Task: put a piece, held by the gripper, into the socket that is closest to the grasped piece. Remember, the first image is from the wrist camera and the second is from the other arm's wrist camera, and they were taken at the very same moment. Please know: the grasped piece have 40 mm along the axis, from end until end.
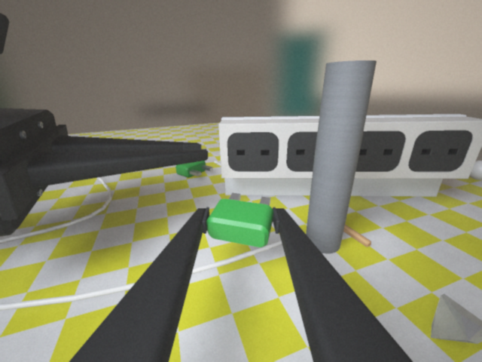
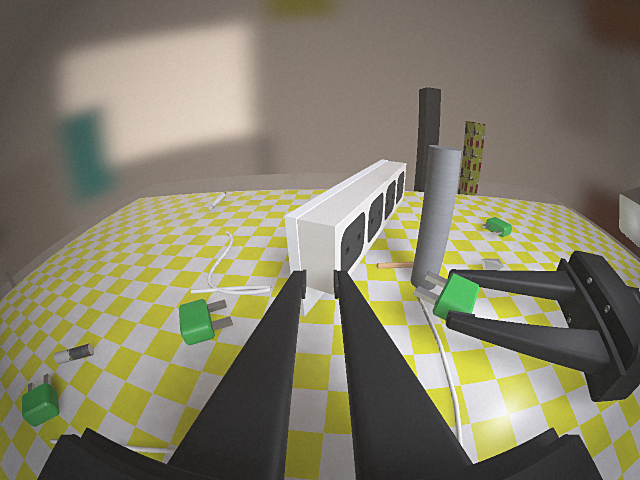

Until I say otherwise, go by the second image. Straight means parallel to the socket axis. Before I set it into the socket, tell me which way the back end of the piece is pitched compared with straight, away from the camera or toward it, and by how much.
Toward the camera by 7°
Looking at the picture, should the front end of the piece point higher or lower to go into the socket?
lower
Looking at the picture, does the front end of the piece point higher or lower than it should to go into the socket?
higher
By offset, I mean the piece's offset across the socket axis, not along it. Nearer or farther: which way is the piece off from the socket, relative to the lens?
Farther
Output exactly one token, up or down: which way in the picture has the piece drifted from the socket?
down
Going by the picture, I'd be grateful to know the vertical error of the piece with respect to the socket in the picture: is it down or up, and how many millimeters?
Down, 15.4 mm
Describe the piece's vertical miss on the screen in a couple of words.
Too far down
